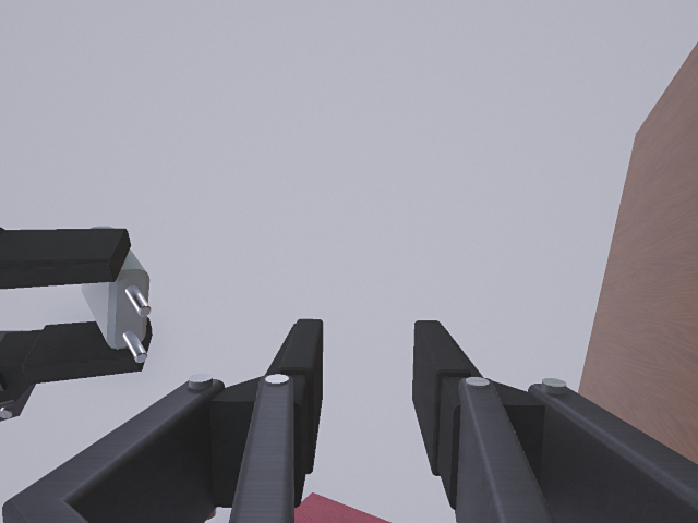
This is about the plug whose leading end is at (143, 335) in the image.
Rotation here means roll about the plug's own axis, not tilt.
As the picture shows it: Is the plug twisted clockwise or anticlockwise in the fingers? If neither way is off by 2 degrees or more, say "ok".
clockwise
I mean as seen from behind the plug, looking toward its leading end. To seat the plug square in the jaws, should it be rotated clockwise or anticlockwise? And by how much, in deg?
clockwise, 14.9 degrees
